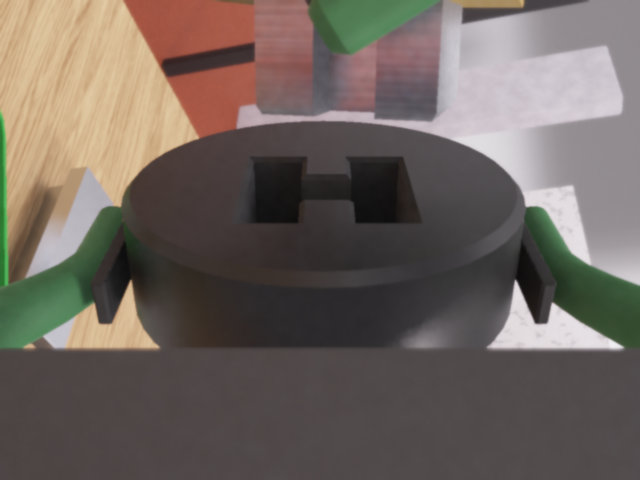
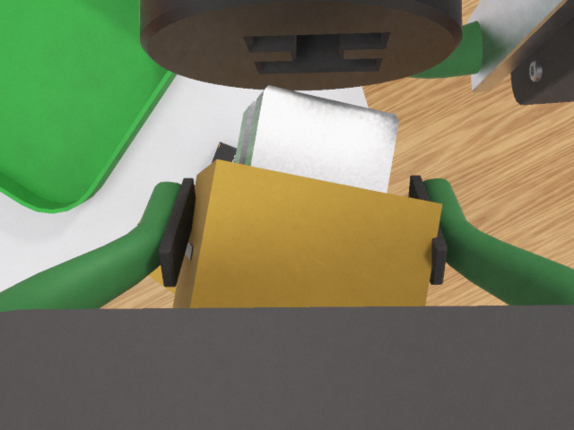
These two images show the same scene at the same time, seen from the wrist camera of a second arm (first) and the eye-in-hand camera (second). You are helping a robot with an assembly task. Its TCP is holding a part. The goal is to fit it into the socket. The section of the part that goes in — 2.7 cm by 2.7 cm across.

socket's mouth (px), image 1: [326, 186]
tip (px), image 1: [363, 109]
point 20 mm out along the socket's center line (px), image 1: [326, 69]
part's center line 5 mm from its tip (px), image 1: [364, 77]
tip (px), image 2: [316, 110]
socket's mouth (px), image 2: [317, 55]
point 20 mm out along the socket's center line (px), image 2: [318, 145]
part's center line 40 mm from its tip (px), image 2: [283, 297]
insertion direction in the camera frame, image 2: [-0.01, -1.00, 0.03]
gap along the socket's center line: 13.4 mm
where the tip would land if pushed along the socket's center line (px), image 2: [315, 47]
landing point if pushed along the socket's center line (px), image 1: [361, 185]

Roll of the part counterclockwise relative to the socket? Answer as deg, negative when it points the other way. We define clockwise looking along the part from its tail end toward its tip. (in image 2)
-16

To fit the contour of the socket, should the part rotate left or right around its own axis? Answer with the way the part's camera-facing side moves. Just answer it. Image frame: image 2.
left

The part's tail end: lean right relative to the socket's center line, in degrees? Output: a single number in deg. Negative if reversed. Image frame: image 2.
-11

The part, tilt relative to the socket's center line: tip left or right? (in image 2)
right

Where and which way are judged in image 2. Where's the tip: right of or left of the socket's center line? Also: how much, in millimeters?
left, 0.4 mm

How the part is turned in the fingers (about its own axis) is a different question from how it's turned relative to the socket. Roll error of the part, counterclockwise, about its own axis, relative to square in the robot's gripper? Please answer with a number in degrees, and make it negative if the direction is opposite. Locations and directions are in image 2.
-14

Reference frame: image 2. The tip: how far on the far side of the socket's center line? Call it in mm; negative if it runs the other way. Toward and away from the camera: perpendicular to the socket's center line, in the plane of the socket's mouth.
-6.1

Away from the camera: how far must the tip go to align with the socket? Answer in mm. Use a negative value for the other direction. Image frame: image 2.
+6.1
